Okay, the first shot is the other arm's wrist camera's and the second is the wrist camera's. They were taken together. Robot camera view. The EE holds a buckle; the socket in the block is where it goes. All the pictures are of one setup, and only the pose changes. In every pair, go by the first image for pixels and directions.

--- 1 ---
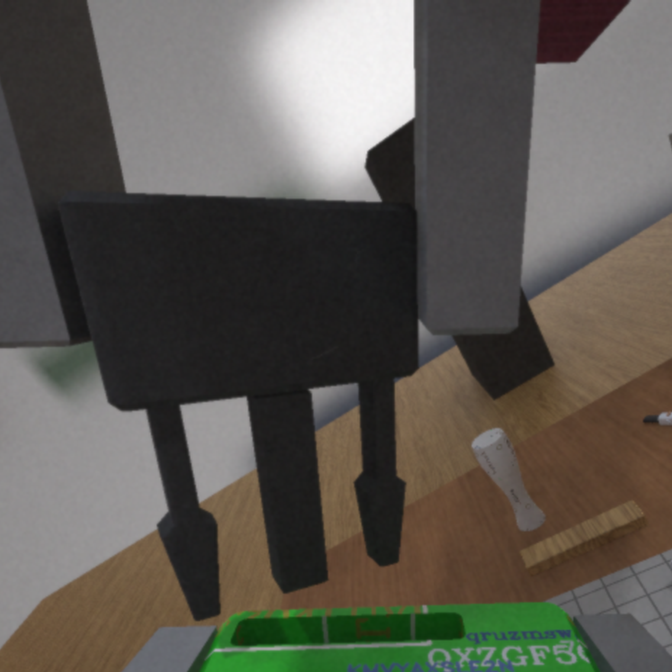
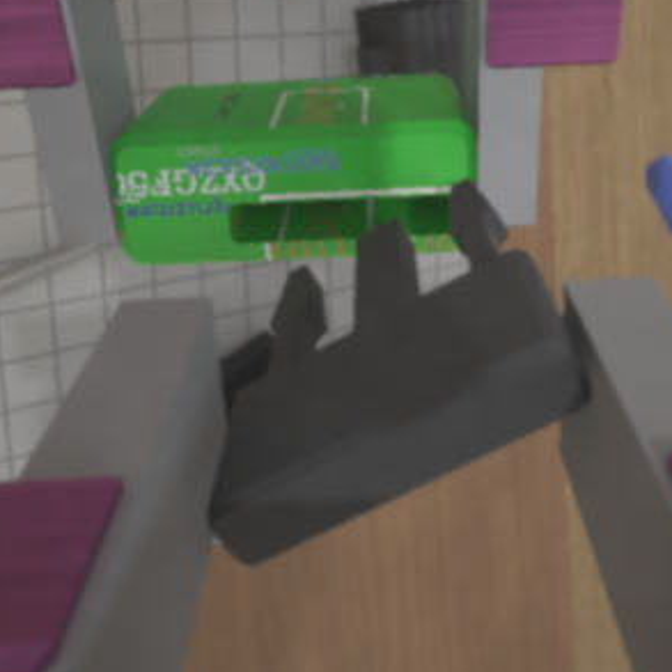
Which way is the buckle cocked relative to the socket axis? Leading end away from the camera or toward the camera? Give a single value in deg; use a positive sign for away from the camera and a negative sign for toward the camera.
0
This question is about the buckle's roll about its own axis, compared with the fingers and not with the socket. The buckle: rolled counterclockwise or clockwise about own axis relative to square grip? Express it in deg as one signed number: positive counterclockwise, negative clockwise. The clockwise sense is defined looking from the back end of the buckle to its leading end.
27
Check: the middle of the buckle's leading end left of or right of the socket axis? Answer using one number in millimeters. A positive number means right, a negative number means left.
-6.9
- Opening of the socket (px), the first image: [349, 628]
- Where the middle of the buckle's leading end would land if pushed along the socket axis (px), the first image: [306, 630]

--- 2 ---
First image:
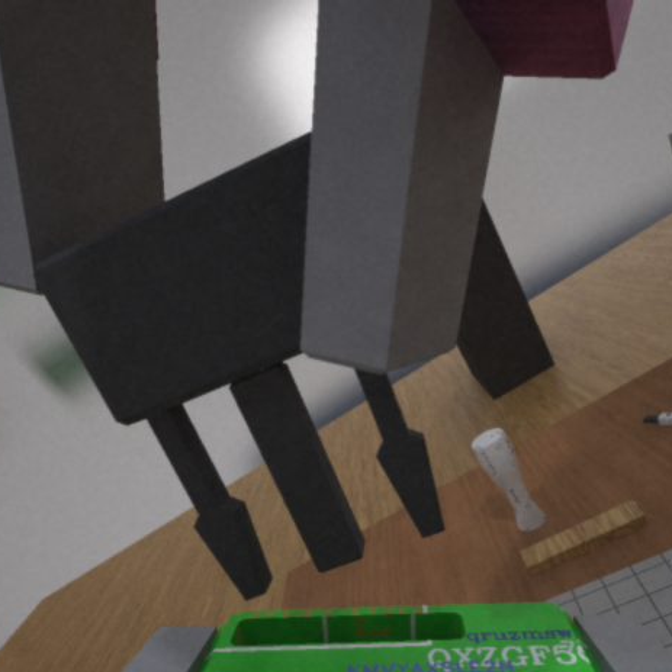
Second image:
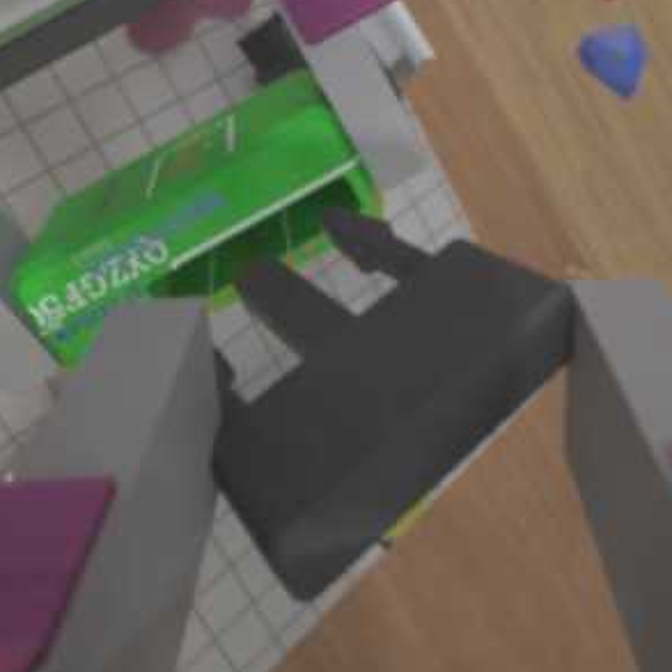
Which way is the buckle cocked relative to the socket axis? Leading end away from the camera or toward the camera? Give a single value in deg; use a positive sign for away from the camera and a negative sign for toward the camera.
-7
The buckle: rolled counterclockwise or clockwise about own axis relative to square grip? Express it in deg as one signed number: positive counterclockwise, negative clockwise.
26
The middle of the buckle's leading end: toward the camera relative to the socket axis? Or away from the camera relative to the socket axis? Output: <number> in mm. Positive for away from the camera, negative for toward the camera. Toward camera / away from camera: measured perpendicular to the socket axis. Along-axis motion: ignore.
0.0
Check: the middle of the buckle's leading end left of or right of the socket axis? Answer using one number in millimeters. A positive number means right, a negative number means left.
0.0
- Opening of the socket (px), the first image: [349, 628]
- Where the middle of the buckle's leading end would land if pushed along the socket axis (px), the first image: [349, 628]

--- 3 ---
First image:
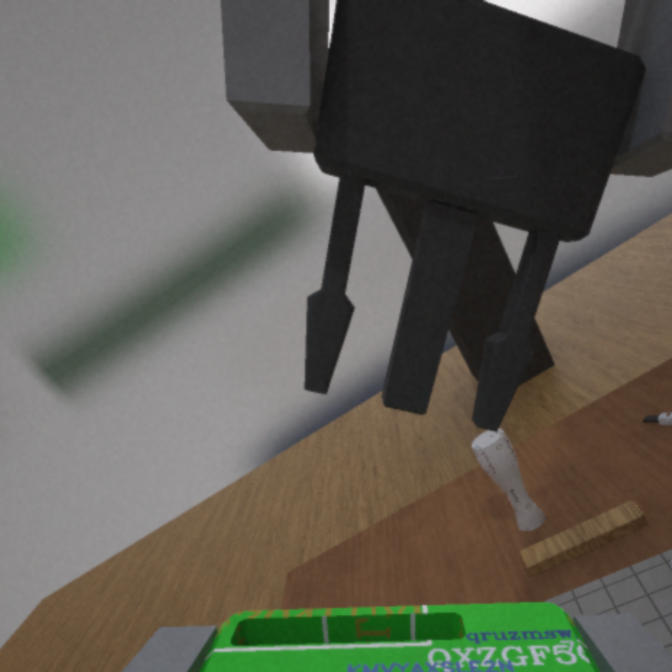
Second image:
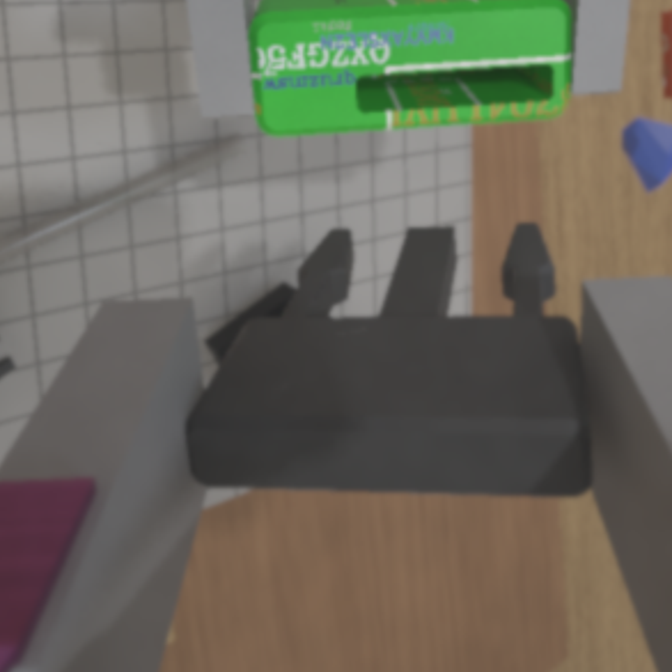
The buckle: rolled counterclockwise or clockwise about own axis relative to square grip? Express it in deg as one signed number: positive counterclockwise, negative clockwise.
3
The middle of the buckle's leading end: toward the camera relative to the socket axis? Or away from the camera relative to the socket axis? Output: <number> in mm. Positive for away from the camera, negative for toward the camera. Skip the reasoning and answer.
16.0
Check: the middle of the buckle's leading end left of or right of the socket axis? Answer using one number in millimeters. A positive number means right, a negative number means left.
10.4
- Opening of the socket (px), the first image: [349, 628]
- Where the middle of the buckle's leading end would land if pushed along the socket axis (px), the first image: [405, 574]

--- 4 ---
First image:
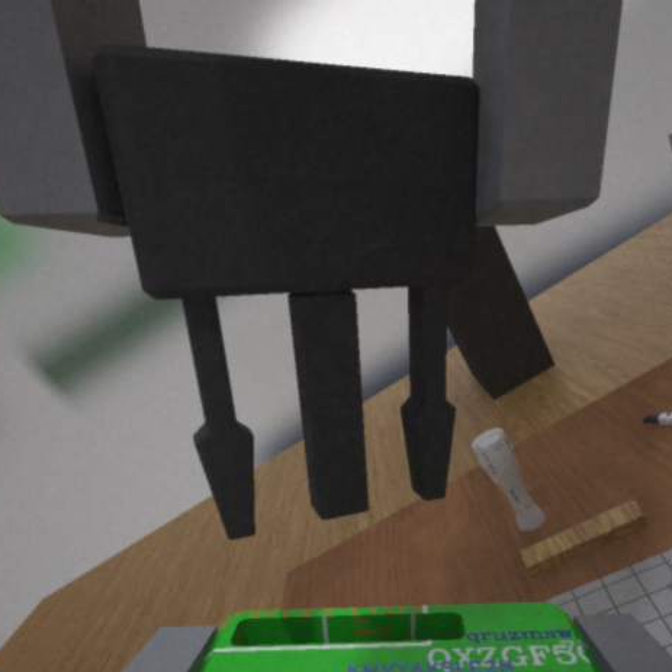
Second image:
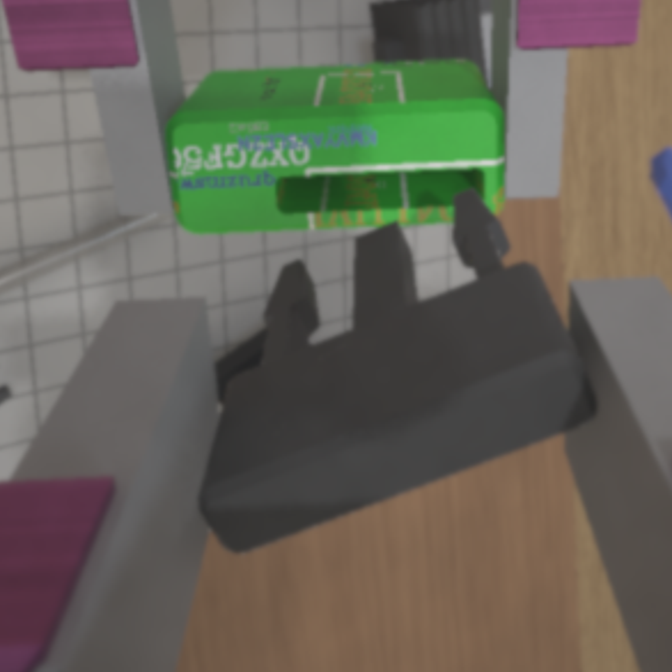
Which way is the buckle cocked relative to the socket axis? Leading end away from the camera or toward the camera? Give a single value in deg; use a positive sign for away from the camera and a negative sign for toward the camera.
1
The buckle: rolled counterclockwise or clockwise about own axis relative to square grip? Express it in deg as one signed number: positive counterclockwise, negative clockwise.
21
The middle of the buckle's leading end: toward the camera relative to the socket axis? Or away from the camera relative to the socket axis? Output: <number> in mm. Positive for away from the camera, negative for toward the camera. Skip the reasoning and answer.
0.4
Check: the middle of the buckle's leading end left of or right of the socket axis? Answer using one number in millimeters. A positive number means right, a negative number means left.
-0.1
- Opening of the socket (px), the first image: [349, 628]
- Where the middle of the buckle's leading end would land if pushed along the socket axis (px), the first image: [348, 627]

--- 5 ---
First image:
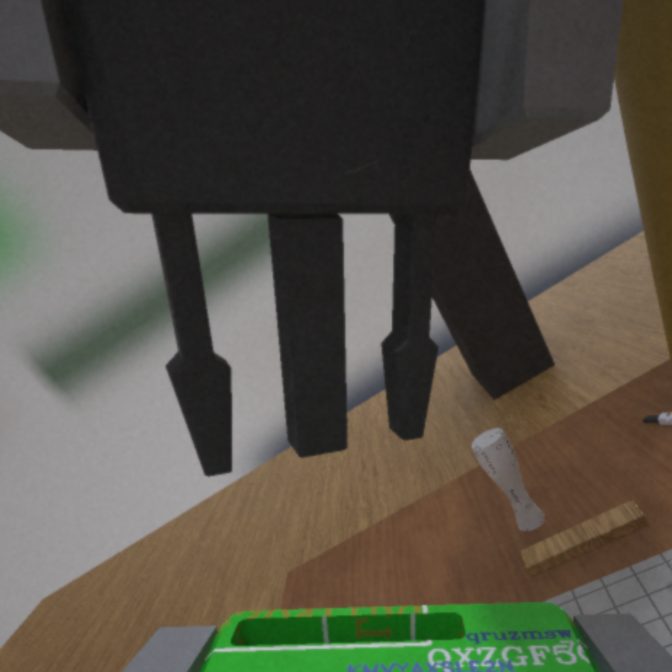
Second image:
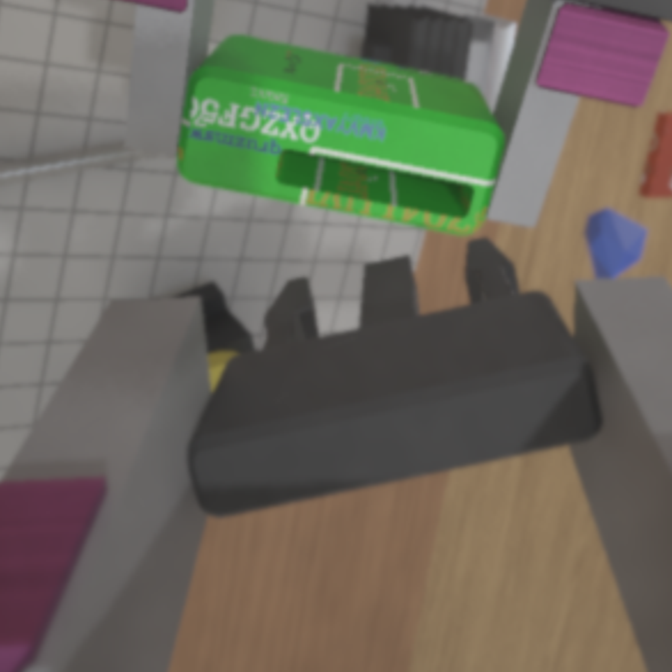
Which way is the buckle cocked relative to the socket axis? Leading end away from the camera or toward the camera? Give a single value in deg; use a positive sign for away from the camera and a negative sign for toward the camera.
9
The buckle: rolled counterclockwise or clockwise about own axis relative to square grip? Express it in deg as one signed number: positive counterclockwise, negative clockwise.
10
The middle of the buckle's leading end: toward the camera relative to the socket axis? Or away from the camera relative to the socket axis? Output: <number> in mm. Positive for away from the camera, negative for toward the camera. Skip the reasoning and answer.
3.7
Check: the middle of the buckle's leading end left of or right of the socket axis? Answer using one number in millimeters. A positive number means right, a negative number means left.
-2.5
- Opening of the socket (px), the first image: [349, 628]
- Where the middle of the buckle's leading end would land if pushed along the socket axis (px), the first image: [332, 616]
